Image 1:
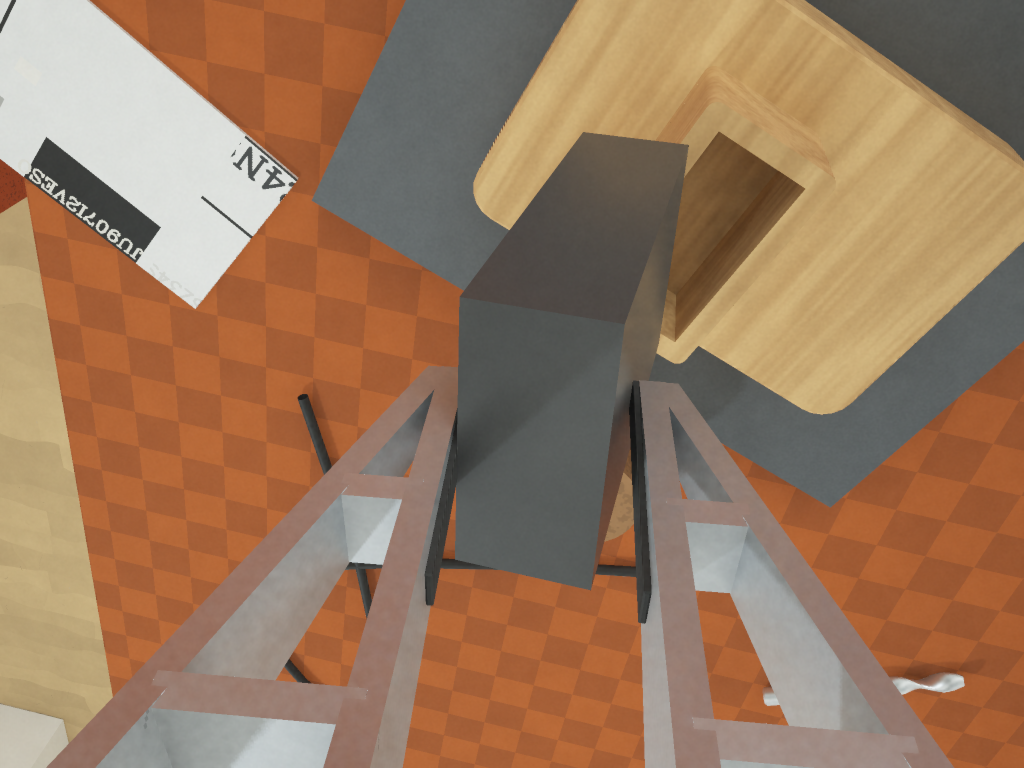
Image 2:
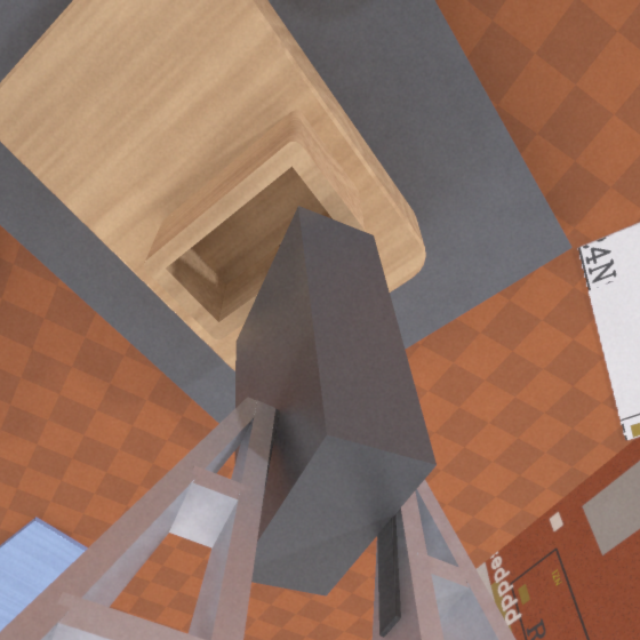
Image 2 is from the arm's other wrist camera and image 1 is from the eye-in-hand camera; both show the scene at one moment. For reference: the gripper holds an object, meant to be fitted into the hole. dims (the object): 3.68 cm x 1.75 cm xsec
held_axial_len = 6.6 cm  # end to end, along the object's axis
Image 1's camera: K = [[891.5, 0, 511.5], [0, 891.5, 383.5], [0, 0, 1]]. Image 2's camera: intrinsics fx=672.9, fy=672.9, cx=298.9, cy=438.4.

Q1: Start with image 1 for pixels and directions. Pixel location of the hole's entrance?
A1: (695, 244)

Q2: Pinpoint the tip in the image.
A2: (622, 243)

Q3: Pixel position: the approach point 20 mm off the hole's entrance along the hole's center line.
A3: (696, 297)

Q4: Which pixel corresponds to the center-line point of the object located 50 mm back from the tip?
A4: (560, 385)

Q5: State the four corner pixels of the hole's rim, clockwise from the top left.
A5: (718, 131), (805, 188), (674, 342), (596, 294)

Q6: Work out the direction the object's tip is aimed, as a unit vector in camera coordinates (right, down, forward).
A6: [0.26, -0.50, 0.83]

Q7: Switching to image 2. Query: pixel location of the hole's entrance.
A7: (252, 250)

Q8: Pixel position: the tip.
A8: (300, 291)

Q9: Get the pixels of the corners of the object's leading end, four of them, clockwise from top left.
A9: (298, 205), (373, 235), (302, 362), (235, 341)

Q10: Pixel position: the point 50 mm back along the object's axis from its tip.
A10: (318, 453)

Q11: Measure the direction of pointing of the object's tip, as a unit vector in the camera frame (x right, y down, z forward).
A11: [-0.06, -0.71, 0.70]

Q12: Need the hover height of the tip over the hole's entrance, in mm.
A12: 6.3 mm

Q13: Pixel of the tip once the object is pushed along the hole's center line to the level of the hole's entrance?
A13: (301, 278)

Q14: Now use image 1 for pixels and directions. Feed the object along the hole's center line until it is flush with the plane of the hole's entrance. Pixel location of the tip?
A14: (624, 228)

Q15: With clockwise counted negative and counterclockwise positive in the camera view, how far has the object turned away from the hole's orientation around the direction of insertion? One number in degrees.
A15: +28°

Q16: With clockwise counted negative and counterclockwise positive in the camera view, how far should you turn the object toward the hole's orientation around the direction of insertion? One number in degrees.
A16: -28°

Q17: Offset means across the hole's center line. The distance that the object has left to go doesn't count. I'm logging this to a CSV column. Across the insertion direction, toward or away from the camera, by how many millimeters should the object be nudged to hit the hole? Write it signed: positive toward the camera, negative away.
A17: -2.6

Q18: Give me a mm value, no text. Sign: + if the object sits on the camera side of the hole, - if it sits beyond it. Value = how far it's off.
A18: 2.6

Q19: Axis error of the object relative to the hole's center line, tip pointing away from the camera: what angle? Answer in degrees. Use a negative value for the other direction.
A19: +3

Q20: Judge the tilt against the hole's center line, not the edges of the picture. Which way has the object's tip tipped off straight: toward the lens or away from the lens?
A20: Away from the lens, by 3°.

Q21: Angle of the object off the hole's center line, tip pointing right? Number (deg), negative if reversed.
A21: +6

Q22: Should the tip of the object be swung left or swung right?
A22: It should be swung left.

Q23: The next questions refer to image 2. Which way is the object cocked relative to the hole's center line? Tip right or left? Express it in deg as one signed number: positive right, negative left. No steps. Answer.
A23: -5
